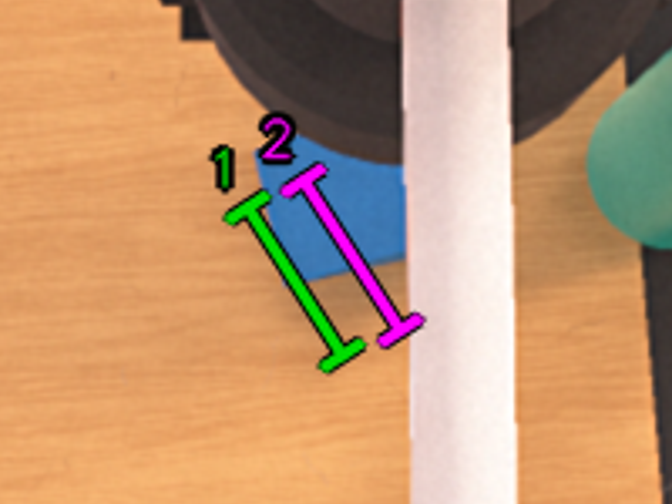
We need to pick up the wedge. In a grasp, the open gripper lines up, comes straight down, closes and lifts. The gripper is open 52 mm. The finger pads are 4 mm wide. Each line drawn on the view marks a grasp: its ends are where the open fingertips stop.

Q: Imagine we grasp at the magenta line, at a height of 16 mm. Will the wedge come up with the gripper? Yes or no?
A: No
